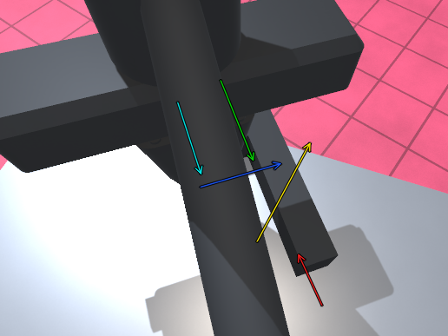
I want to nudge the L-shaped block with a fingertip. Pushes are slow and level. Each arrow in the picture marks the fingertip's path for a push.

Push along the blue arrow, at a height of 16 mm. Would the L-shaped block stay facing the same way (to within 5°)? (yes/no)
yes
